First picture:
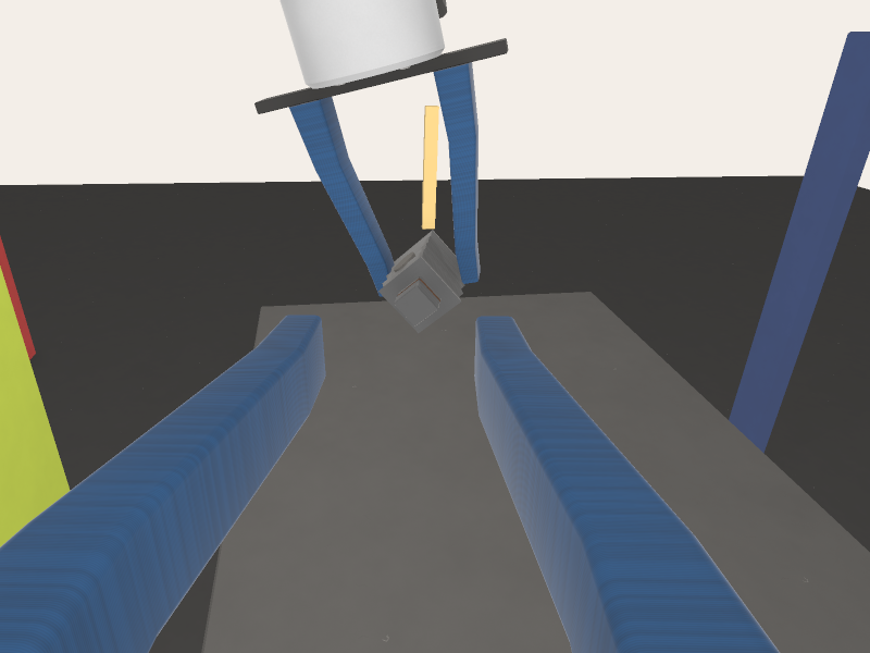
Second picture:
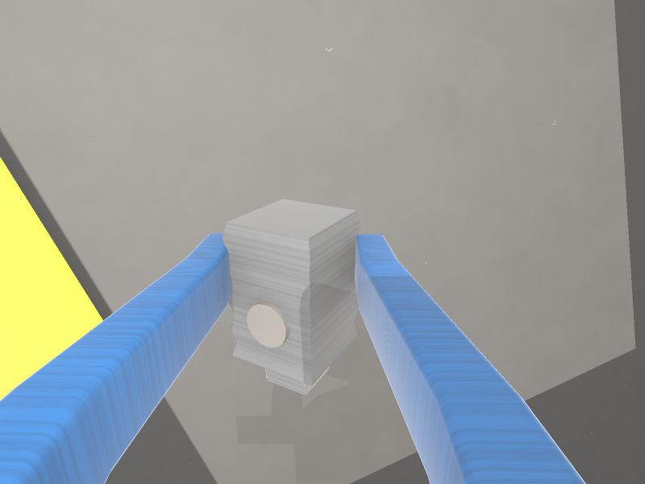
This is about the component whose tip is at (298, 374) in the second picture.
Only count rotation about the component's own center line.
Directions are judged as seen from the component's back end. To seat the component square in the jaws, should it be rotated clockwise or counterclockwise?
counterclockwise
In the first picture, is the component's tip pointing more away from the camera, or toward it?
toward
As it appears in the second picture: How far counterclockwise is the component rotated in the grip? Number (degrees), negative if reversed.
-29
